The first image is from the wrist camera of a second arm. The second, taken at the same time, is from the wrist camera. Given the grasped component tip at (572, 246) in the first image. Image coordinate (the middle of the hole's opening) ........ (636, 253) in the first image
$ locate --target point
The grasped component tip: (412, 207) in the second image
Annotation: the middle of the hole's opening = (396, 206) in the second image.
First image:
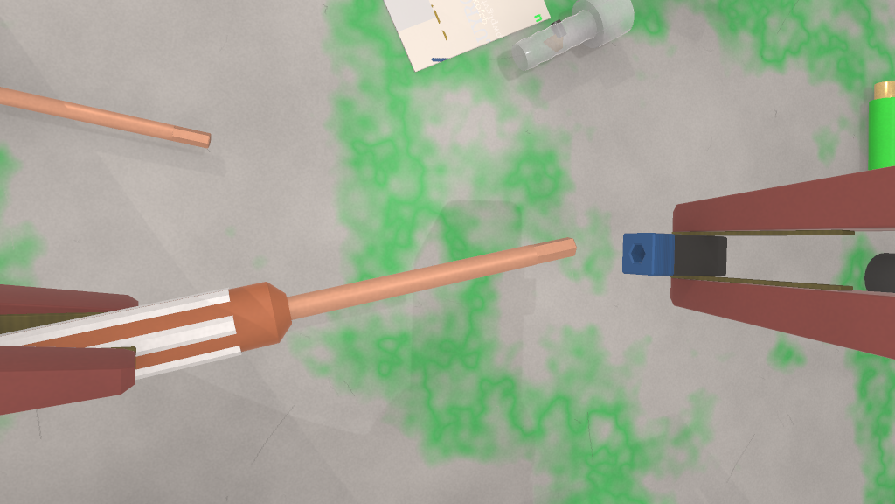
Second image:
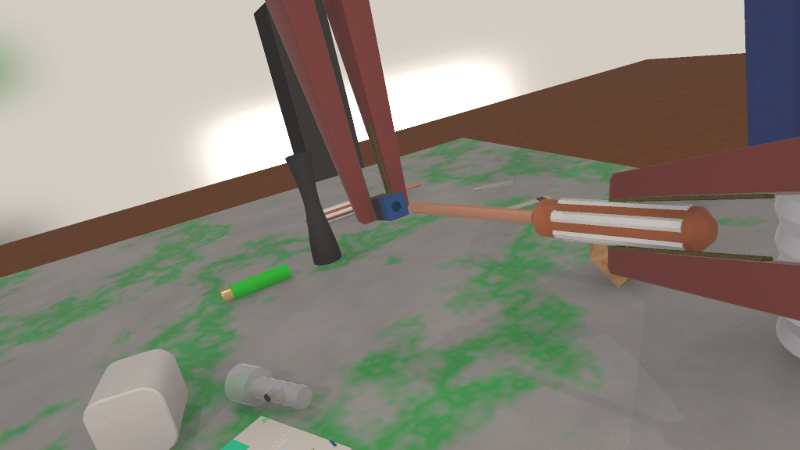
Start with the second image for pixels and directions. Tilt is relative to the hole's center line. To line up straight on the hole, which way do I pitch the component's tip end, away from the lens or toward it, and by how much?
Away from the lens, 15°
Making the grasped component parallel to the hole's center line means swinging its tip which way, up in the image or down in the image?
down
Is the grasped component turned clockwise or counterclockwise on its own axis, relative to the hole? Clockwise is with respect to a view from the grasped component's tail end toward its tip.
clockwise
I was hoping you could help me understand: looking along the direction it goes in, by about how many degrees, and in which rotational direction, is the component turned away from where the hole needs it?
7° clockwise
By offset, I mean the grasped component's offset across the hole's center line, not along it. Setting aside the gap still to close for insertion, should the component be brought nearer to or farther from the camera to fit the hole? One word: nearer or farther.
farther
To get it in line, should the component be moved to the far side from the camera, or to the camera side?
To the far side from the camera, 1.2 mm.
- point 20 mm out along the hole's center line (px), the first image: (567, 251)
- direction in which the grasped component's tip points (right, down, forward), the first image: [0.93, -0.19, 0.30]
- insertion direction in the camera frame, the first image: [0.90, 0.03, 0.43]
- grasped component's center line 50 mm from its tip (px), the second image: (506, 214)
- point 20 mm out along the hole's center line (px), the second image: (416, 206)
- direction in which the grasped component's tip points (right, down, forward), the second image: [-0.63, -0.07, 0.78]
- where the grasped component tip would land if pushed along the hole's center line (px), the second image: (394, 207)
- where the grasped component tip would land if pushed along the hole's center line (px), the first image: (636, 248)
